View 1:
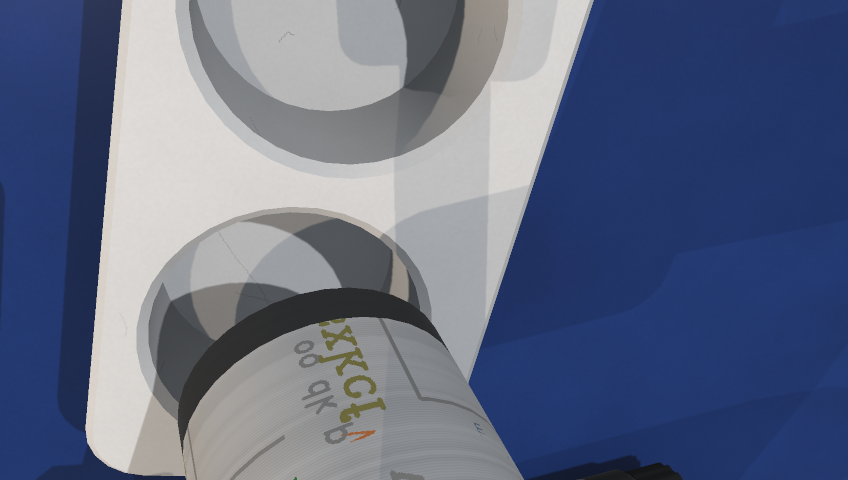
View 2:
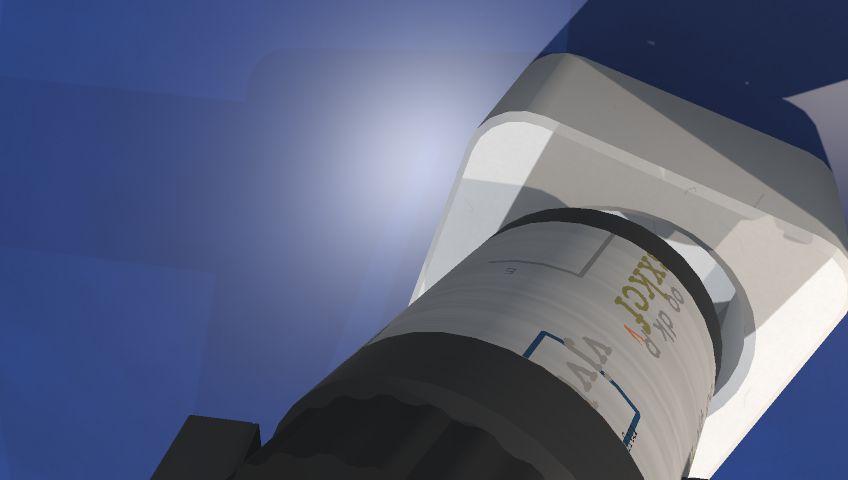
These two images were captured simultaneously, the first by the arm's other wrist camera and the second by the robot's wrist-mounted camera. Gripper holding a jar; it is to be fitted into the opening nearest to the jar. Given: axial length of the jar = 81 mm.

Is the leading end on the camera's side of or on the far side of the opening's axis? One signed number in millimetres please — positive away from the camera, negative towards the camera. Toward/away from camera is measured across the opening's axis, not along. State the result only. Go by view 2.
-6
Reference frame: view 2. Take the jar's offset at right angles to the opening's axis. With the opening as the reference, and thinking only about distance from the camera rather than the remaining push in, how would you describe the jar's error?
Closer to the camera than the target
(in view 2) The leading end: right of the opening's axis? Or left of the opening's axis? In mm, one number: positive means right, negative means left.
-4
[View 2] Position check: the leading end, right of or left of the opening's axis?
left
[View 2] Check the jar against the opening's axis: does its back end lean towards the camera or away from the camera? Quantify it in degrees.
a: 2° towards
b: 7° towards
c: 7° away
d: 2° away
b
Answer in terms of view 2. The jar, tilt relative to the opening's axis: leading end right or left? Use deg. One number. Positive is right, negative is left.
+8
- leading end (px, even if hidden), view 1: (316, 390)
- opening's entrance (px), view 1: (290, 339)
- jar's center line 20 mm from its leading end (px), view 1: (345, 470)
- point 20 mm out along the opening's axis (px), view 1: (300, 403)
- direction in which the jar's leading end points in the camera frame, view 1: [-0.35, -0.54, 0.76]
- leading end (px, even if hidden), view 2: (584, 329)
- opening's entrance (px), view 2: (605, 329)
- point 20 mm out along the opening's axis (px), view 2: (588, 390)
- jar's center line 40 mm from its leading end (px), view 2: (509, 441)
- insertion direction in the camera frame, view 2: [0.35, -0.48, 0.81]
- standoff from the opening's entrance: 10 mm
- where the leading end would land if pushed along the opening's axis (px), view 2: (592, 302)
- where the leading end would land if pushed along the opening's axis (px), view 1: (311, 360)
